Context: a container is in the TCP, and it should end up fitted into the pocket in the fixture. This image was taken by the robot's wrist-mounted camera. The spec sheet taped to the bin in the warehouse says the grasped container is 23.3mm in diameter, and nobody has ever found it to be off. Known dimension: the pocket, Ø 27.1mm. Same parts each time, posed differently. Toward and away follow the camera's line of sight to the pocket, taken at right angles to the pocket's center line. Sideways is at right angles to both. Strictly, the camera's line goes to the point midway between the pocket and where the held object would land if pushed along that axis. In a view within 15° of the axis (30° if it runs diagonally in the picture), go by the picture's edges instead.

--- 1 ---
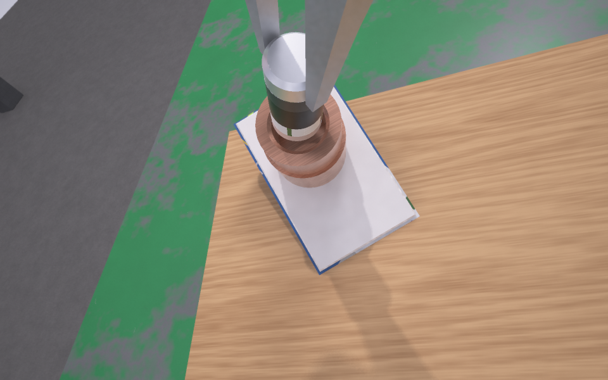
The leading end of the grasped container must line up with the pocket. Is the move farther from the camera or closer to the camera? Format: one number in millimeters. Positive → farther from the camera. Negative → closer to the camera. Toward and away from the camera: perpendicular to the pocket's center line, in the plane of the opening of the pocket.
0
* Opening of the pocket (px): (297, 123)

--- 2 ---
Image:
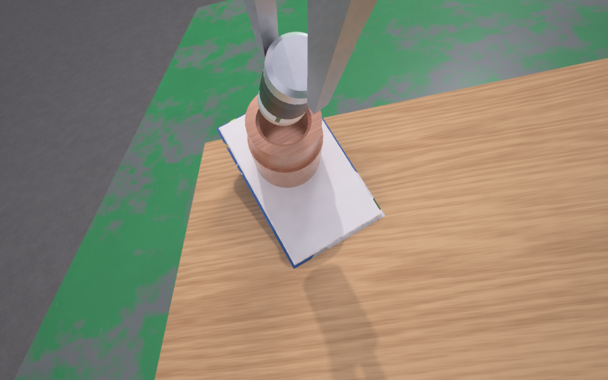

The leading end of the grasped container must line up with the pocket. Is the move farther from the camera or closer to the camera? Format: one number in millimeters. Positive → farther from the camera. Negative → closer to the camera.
3
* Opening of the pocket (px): (283, 120)

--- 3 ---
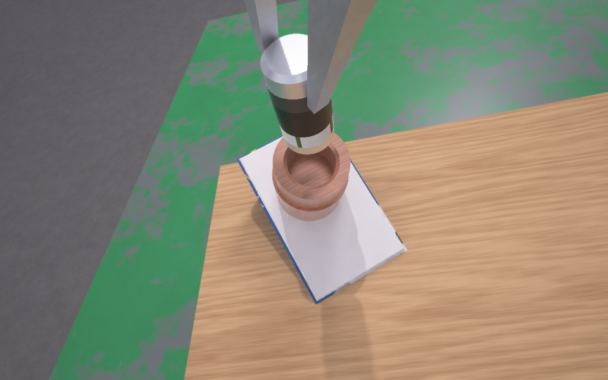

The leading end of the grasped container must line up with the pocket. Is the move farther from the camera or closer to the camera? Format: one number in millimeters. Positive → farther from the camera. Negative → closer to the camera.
-3
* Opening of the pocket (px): (311, 161)

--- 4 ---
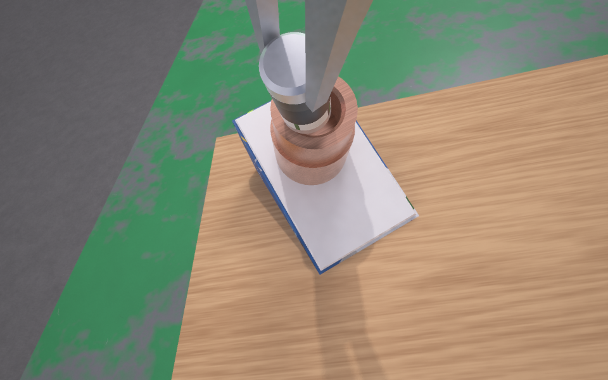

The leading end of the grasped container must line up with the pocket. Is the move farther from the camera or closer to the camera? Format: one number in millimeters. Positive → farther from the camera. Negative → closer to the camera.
4
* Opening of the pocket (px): (314, 108)

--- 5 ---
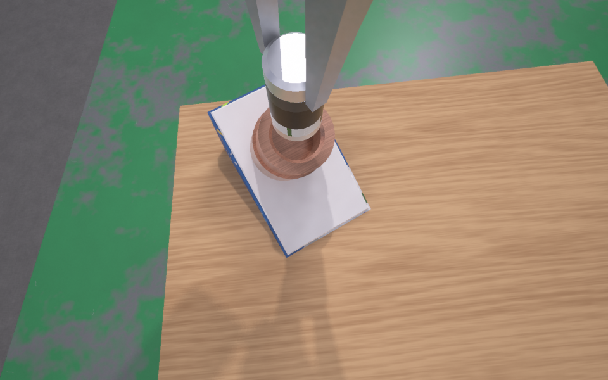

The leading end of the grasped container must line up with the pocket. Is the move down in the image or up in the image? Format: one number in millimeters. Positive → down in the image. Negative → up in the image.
3
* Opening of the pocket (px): (297, 134)
